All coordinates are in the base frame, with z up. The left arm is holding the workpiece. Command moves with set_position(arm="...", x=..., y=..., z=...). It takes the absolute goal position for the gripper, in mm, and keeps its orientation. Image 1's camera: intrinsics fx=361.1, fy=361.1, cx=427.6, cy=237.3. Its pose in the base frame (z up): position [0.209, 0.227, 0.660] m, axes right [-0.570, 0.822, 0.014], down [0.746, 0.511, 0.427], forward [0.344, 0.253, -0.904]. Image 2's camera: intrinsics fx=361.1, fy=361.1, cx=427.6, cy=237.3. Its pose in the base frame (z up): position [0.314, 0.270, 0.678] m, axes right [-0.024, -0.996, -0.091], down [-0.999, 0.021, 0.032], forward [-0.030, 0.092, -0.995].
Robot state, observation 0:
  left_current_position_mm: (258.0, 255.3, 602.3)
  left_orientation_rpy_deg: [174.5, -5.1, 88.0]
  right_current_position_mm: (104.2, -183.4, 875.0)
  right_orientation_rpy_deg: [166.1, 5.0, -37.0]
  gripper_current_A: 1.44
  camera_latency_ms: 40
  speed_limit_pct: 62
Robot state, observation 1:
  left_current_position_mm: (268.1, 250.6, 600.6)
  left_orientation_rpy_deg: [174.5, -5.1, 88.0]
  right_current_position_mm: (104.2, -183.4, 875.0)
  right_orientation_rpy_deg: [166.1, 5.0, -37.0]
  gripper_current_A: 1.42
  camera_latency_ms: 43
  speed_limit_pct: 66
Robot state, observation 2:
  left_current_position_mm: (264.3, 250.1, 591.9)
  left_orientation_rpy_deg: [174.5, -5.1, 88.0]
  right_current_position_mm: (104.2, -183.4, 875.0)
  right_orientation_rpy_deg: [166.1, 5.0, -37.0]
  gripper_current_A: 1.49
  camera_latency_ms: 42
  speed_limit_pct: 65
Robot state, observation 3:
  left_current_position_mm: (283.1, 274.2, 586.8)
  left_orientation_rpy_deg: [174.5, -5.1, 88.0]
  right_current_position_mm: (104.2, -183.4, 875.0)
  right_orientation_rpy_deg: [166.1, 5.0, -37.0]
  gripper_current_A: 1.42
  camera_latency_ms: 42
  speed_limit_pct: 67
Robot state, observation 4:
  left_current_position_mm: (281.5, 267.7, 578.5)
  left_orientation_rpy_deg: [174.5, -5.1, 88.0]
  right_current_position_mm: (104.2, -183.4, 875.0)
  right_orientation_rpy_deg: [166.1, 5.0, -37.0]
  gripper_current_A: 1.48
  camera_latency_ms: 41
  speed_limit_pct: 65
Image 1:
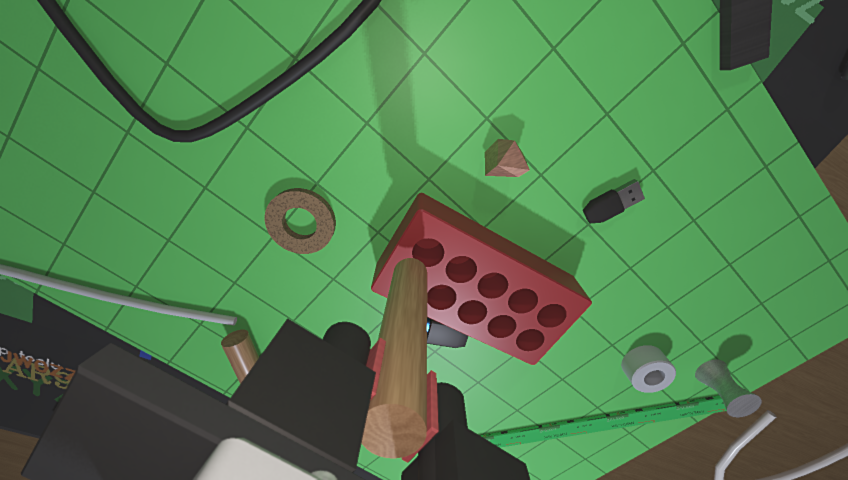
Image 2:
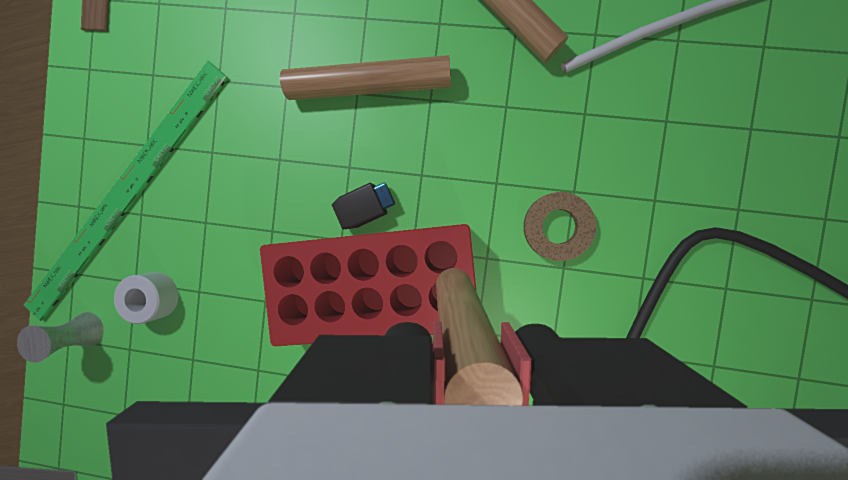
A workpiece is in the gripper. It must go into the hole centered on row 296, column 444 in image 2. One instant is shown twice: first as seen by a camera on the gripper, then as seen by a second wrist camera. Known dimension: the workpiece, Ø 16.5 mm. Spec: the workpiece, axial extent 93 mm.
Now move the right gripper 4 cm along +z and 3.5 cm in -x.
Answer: set_position(arm="right", x=69.2, y=-183.4, z=915.0)
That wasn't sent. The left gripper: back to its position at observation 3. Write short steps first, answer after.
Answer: Now at (281.5, 267.7, 578.5)
Move by (1.6, 6.5, 8.3)
x: 281.5 + 1.6 = 283.1
y: 267.7 + 6.5 = 274.2
z: 578.5 + 8.3 = 586.8
=> set_position(arm="left", x=283.1, y=274.2, z=586.8)
